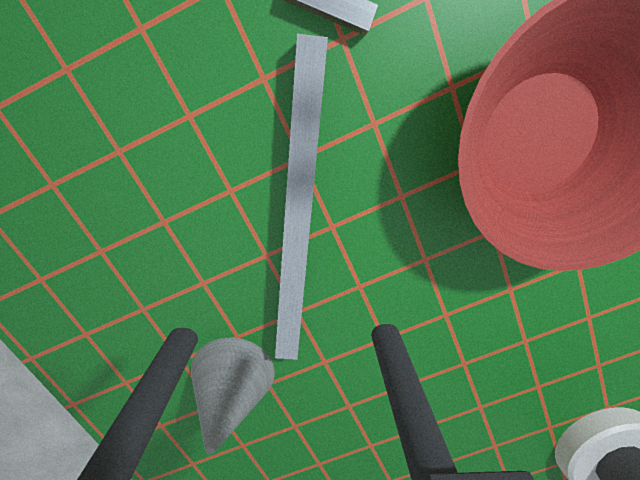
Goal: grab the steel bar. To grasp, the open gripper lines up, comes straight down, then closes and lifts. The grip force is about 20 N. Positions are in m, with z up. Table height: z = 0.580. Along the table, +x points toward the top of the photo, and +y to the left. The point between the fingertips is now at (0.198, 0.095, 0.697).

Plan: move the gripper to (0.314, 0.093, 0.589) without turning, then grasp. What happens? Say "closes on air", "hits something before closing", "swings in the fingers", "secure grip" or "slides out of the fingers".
swings in the fingers

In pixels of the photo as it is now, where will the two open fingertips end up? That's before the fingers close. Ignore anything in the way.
(235, 44) and (352, 45)

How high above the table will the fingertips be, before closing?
0.009 m

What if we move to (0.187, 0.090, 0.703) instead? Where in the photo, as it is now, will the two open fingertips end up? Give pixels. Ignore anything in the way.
(212, 371) and (388, 367)

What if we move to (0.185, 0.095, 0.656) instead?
(225, 308) and (356, 306)

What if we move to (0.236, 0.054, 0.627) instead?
(307, 195) and (429, 194)

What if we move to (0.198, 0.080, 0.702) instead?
(237, 343) and (414, 340)

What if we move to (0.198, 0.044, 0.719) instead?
(338, 375) and (538, 371)

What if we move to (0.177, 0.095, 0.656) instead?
(227, 322) and (355, 320)

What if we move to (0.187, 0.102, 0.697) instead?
(185, 360) and (352, 356)

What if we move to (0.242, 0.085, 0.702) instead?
(211, 230) and (412, 227)
